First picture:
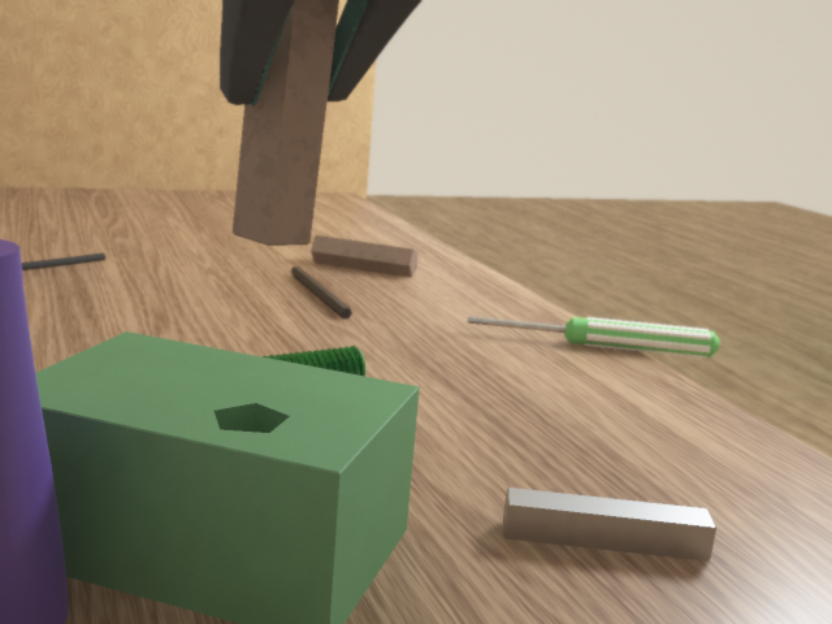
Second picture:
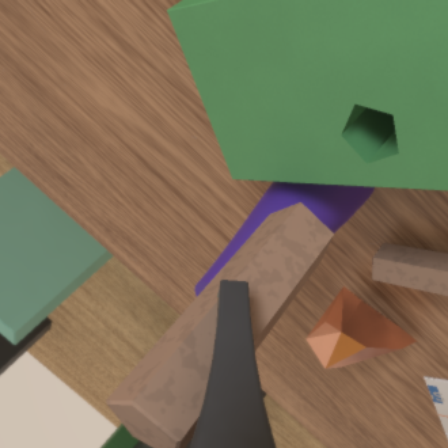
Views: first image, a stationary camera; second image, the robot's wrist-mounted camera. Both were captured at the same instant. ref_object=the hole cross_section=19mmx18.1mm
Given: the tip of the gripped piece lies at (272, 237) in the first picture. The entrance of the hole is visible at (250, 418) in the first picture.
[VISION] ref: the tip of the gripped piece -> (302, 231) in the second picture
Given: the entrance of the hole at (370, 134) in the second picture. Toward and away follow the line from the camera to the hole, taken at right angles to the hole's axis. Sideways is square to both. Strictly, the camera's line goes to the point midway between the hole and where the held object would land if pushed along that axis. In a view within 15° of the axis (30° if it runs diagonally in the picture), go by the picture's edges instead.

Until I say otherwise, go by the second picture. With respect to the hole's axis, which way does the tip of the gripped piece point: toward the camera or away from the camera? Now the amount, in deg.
3° away

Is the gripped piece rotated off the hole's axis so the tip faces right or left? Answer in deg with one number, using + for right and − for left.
-1
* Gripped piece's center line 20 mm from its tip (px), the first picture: (281, 150)
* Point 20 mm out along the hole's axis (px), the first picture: (252, 340)
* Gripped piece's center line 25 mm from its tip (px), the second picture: (250, 297)
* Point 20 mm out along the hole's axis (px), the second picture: (337, 172)
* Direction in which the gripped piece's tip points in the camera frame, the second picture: [0.51, -0.68, 0.52]
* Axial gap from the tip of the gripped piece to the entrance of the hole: 46.0 mm
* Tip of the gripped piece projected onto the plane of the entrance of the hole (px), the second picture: (383, 136)
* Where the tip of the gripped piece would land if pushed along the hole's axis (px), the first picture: (264, 422)
